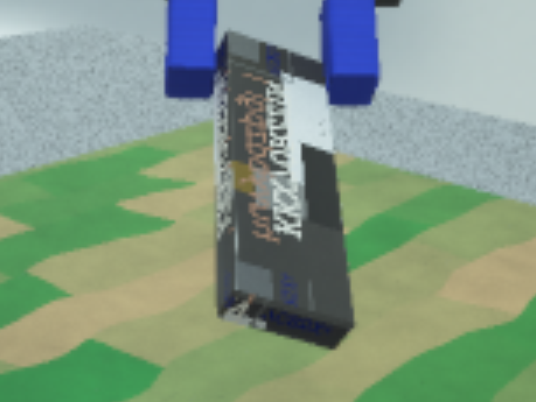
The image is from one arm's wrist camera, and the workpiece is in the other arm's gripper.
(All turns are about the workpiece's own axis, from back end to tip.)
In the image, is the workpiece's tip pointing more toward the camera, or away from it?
Toward
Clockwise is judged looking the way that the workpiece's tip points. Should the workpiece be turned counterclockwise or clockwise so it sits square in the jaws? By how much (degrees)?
18 deg clockwise
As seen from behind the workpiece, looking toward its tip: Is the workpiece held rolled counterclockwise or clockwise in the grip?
Counterclockwise
